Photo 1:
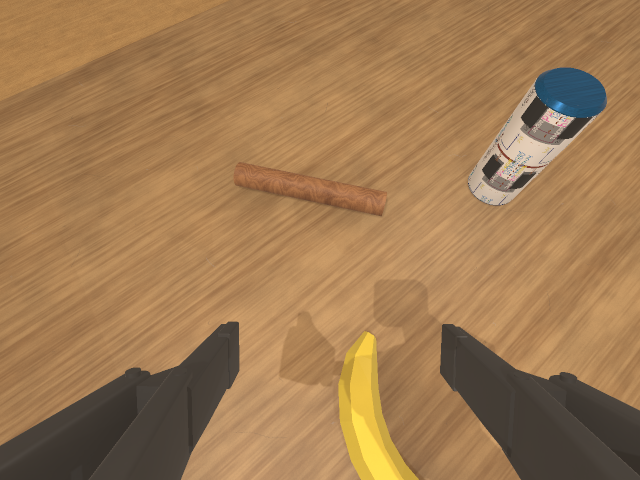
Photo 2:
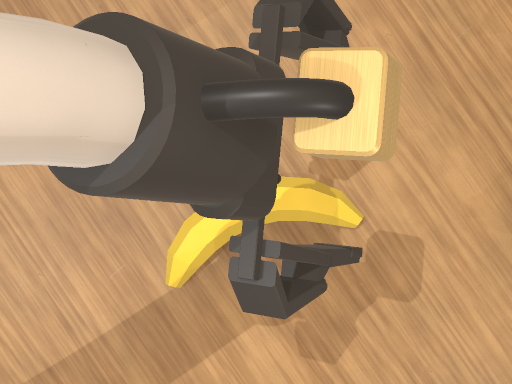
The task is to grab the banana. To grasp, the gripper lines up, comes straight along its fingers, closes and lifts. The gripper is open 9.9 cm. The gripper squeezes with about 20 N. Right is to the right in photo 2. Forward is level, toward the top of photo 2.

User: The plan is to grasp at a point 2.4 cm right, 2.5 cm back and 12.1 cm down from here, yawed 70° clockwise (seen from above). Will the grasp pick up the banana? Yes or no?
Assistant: No
